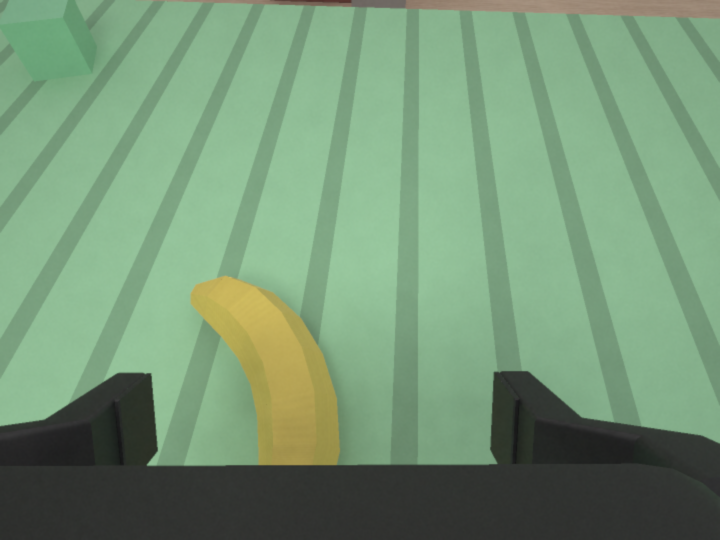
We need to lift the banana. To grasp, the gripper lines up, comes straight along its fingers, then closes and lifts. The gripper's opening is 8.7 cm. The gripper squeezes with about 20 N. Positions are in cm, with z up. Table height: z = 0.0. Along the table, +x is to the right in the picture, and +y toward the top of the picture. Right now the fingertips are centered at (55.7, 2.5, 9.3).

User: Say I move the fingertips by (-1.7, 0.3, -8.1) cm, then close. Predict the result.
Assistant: It's held firmly, and lifts cleanly.
